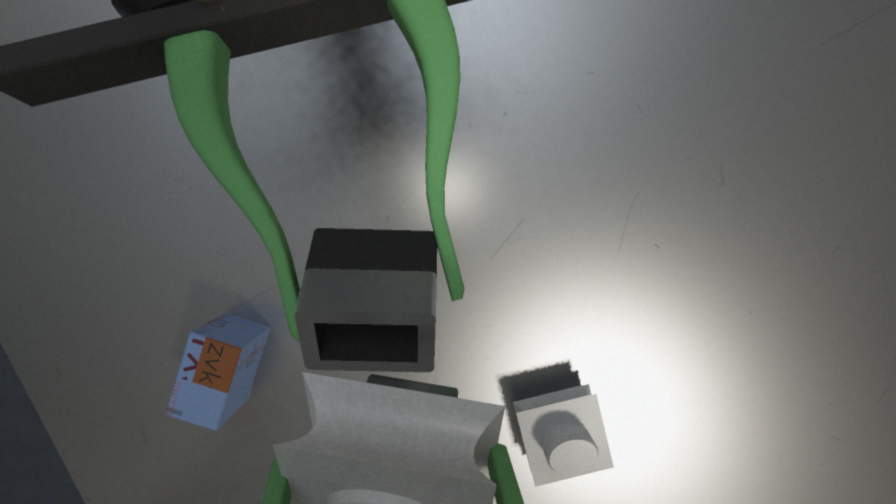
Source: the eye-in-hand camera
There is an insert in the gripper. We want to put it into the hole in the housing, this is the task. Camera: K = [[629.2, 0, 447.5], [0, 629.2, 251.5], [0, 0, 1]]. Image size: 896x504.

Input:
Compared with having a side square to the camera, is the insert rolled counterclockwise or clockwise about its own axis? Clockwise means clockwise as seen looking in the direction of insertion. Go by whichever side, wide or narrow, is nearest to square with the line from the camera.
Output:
Counterclockwise
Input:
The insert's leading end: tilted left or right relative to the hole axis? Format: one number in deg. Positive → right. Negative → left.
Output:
9
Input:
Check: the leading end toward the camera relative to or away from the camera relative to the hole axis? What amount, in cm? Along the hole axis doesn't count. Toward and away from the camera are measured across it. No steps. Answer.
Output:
0.53 cm away
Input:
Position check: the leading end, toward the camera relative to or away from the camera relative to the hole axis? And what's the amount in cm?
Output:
0.53 cm away
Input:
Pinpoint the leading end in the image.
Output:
(413, 393)
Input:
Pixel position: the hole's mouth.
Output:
(367, 343)
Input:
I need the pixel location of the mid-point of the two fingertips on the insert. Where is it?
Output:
(391, 459)
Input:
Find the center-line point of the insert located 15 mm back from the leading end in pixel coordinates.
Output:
(396, 465)
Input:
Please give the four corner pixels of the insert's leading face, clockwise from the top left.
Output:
(371, 373), (456, 387), (454, 413), (373, 399)
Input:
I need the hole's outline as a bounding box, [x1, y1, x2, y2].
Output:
[313, 322, 417, 362]
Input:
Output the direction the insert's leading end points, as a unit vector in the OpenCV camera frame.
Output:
[0.16, -0.68, 0.72]
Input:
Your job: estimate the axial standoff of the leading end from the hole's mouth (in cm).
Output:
0.73
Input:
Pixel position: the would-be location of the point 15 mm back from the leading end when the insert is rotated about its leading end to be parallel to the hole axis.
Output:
(410, 466)
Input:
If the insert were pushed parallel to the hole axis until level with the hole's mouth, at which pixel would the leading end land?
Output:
(415, 363)
